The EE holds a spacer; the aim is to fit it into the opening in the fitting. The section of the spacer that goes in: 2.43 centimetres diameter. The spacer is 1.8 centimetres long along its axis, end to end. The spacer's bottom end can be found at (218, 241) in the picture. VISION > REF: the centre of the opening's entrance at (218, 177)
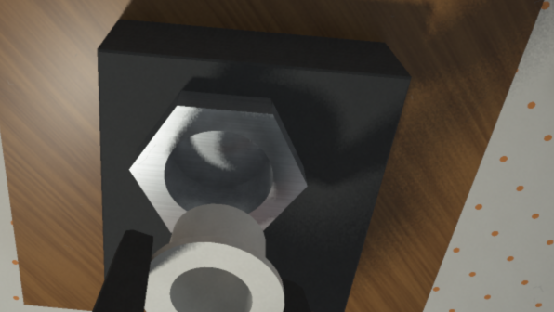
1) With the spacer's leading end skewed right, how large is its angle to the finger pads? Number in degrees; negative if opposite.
6
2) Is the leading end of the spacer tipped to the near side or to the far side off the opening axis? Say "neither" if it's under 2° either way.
neither
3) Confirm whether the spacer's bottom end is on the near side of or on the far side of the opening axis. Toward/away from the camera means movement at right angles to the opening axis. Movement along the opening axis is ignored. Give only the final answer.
Far side
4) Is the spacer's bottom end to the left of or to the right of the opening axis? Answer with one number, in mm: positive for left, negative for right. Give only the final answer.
-1
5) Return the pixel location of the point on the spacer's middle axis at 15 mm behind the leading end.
(212, 287)
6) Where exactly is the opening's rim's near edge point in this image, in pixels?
(220, 131)
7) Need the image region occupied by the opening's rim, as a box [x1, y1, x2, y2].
[164, 130, 273, 220]
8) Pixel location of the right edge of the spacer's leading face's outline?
(265, 246)
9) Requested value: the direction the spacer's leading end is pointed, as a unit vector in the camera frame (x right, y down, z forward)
[0.11, -0.43, 0.90]
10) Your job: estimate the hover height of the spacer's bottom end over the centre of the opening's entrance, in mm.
12 mm
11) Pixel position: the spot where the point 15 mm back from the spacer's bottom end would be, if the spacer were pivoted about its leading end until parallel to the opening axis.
(216, 288)
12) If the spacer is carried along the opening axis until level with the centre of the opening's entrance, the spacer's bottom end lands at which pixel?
(220, 209)
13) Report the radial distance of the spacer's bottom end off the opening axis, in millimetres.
11 mm
